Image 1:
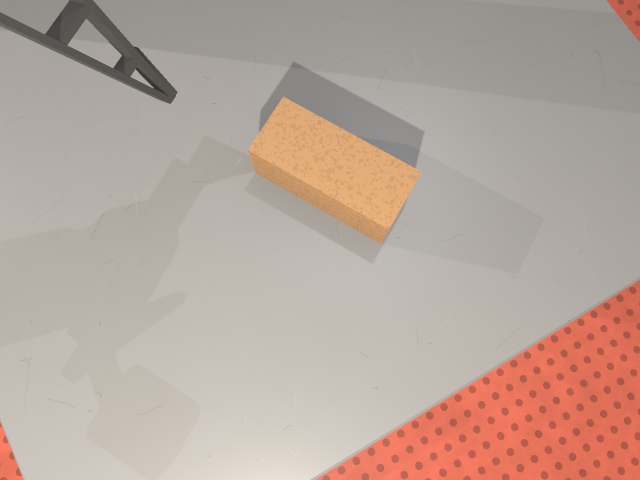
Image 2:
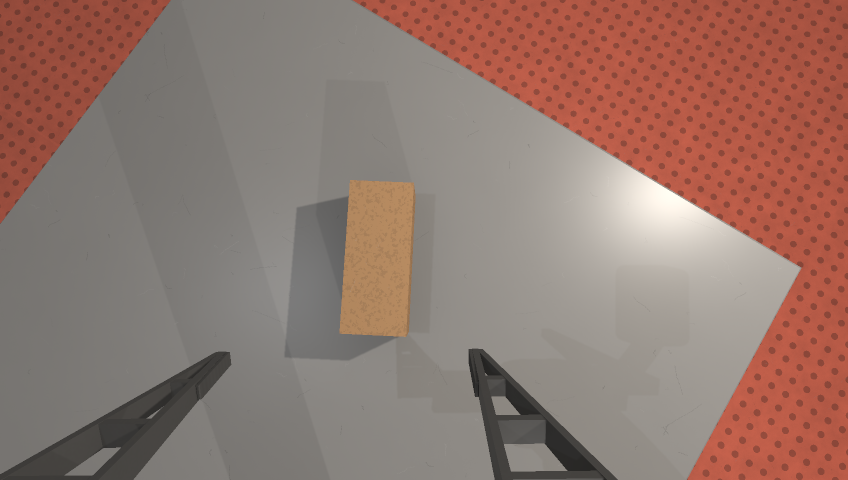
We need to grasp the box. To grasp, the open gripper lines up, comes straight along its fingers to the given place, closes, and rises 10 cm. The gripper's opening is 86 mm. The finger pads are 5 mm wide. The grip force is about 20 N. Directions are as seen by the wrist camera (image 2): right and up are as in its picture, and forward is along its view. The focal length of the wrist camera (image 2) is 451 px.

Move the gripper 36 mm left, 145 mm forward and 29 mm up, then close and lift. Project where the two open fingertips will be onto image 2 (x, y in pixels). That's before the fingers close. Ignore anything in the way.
(269, 260) and (395, 259)

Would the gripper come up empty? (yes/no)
yes

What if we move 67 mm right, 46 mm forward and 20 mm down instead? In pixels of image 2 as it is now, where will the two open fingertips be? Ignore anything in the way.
(418, 375) and (604, 373)

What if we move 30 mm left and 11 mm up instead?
(148, 328) and (385, 325)

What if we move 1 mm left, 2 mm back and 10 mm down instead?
(227, 386) and (467, 383)

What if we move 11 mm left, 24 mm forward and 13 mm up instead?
(228, 310) and (435, 308)

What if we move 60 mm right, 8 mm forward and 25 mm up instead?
(397, 287) and (624, 285)

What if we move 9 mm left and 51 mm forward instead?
(258, 330) and (439, 328)

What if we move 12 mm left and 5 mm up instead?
(196, 344) and (433, 341)
